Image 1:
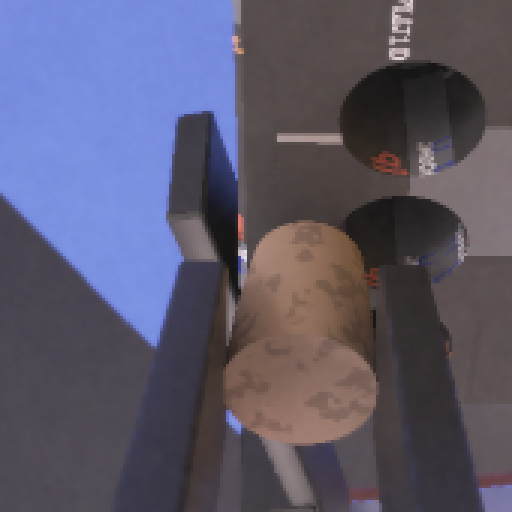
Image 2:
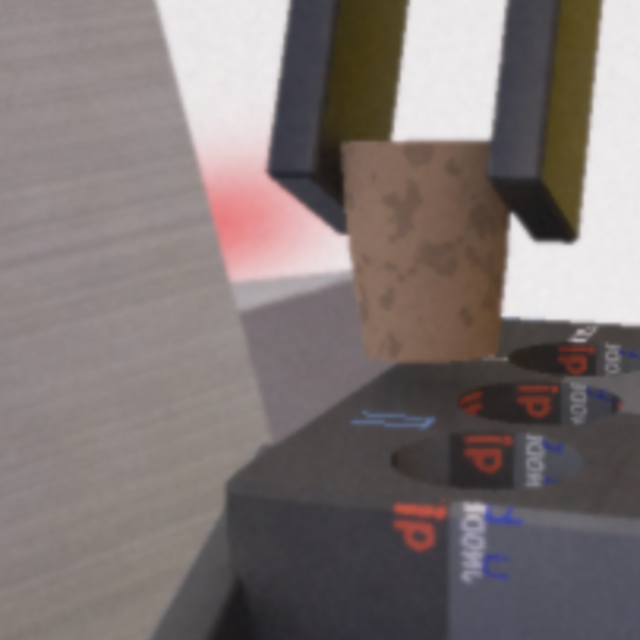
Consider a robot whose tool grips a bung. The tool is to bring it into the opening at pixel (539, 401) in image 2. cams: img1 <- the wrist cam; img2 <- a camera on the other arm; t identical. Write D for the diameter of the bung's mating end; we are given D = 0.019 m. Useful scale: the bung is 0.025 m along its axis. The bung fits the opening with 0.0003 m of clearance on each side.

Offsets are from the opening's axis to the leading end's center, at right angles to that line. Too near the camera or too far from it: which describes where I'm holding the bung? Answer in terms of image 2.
Too far from it.

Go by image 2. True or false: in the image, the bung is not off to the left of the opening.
False

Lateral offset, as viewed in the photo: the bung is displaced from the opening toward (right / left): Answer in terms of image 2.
Left

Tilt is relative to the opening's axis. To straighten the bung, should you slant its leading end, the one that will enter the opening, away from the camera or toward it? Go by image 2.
away
